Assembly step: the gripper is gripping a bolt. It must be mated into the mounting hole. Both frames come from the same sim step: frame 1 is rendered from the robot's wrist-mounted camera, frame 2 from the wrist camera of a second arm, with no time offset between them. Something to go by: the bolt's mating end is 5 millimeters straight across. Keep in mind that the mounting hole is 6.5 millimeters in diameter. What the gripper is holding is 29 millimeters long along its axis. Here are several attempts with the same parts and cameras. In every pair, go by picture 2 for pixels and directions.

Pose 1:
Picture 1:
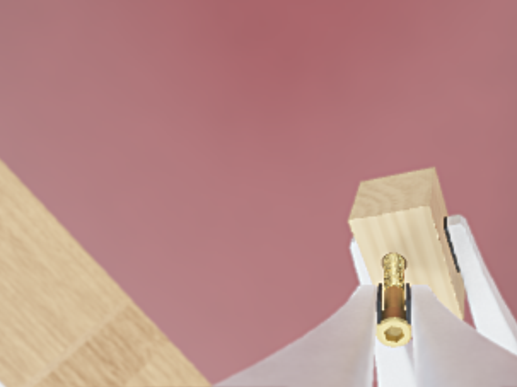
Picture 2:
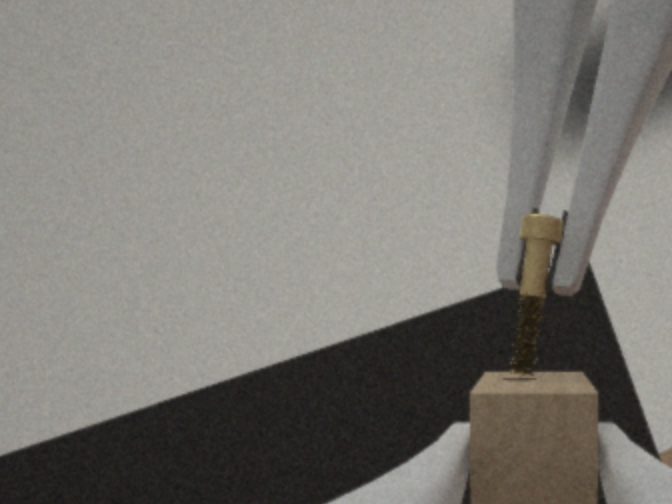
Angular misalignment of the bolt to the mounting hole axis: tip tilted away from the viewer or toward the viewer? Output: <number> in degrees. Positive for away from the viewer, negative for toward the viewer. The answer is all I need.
-3
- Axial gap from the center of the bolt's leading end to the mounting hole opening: 1 mm

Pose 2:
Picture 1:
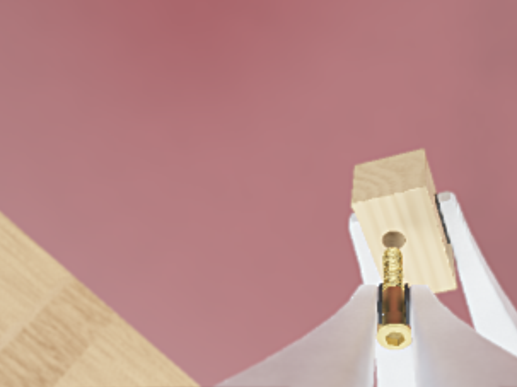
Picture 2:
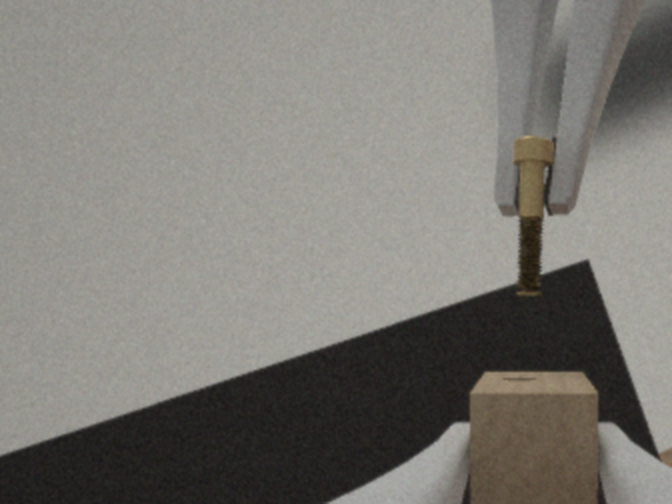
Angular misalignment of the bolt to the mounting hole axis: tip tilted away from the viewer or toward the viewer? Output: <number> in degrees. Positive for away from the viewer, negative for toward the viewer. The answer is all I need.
-2
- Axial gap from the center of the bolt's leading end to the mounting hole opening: 16 mm
